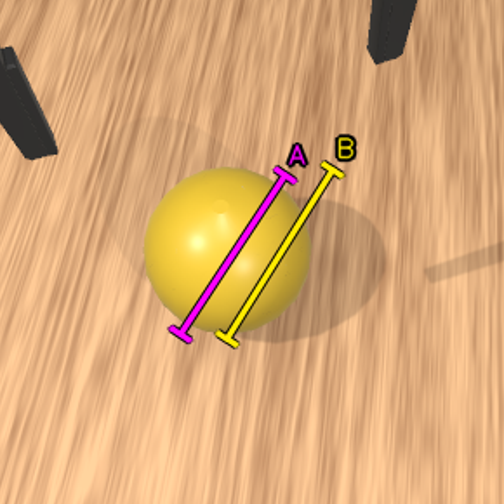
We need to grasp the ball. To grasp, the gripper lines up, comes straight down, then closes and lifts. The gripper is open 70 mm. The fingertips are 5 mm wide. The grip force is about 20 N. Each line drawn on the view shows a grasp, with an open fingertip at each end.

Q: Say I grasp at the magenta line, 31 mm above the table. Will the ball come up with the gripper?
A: Yes.
